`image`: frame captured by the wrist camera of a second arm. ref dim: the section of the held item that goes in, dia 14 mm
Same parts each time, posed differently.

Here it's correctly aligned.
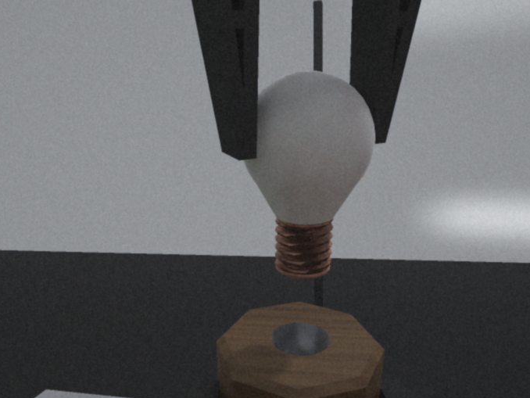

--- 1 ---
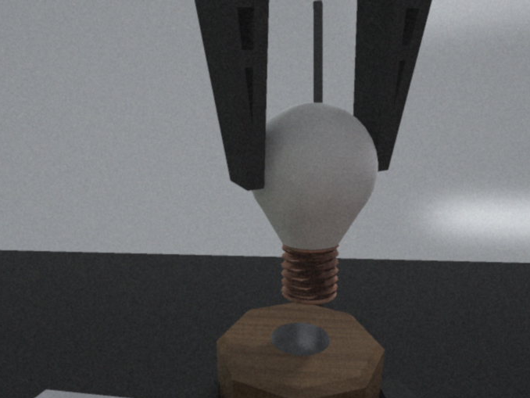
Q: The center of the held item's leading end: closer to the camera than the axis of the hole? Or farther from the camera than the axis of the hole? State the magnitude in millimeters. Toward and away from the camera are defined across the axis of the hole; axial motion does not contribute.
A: Closer, 2 mm
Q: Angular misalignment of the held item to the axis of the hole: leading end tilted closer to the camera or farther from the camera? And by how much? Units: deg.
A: Closer, 6°
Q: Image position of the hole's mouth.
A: (300, 338)
